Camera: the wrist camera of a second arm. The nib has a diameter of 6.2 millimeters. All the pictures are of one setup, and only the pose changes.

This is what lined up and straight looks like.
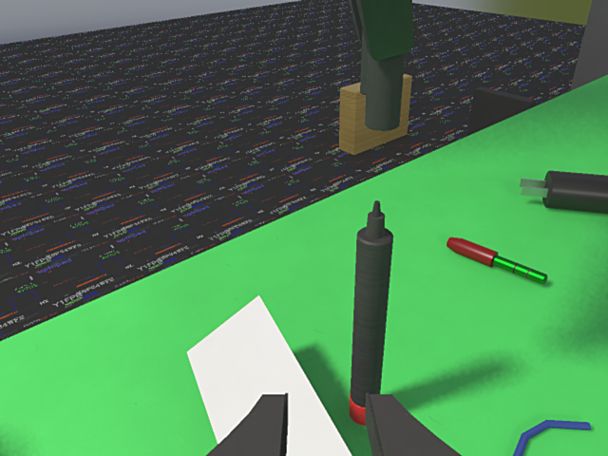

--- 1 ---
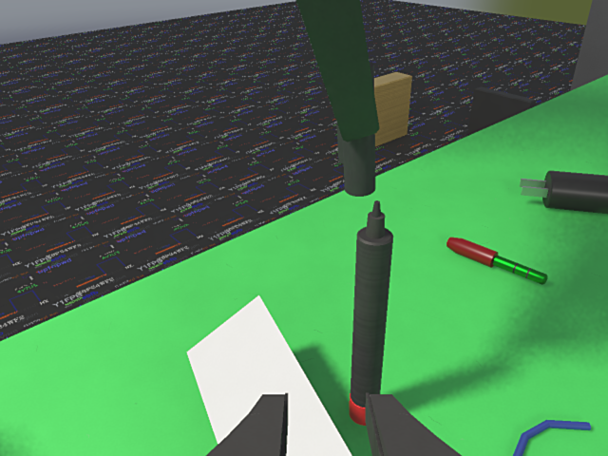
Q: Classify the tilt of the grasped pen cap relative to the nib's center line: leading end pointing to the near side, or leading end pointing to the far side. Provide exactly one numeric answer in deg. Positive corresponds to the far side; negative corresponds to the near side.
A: +1
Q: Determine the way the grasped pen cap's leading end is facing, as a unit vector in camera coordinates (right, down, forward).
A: [0.08, 0.85, 0.52]

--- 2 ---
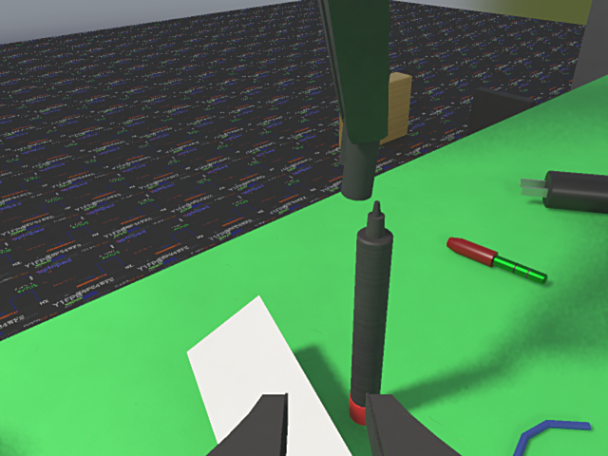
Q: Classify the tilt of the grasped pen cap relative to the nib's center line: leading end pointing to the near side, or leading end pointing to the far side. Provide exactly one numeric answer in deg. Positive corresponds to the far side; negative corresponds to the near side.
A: 0
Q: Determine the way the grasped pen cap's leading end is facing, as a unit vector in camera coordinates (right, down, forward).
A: [-0.07, 0.85, 0.52]

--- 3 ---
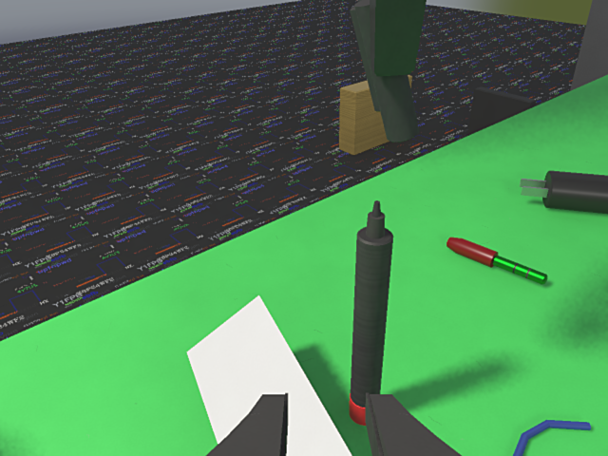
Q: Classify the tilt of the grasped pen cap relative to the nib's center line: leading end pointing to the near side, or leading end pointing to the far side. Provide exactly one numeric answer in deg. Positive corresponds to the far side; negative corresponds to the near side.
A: +4
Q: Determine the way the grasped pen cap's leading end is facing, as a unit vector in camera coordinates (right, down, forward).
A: [0.30, 0.81, 0.51]

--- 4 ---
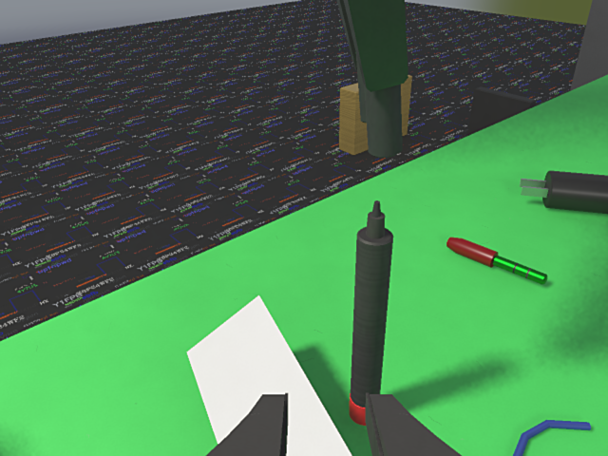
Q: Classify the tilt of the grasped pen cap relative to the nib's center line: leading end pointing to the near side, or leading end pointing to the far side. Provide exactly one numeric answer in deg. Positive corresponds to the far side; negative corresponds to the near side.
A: +2
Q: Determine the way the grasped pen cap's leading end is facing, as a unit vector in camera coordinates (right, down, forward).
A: [0.12, 0.84, 0.52]

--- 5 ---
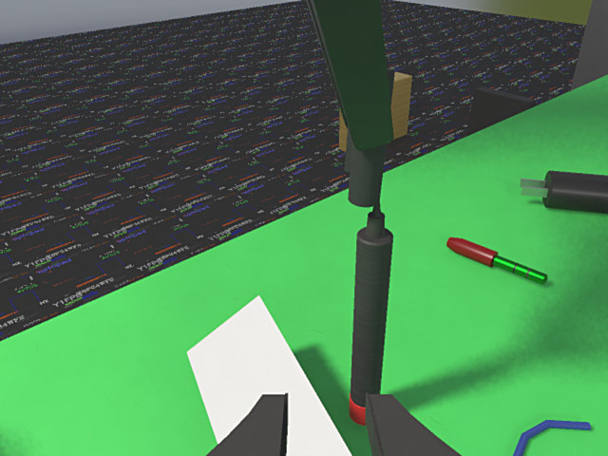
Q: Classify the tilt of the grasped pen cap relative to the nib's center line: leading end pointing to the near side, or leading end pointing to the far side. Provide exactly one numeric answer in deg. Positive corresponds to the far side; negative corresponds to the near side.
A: -1
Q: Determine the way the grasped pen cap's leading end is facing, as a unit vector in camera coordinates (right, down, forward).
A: [-0.03, 0.86, 0.51]
